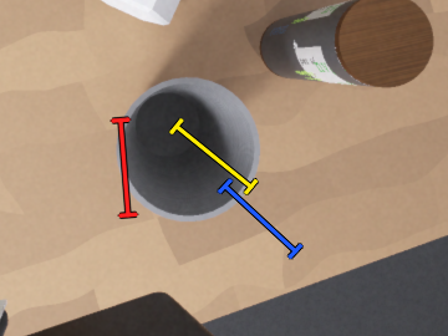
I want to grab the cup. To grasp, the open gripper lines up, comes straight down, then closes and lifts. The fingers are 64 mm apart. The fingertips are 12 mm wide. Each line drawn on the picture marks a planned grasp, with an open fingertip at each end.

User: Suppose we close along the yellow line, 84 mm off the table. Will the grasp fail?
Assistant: No.
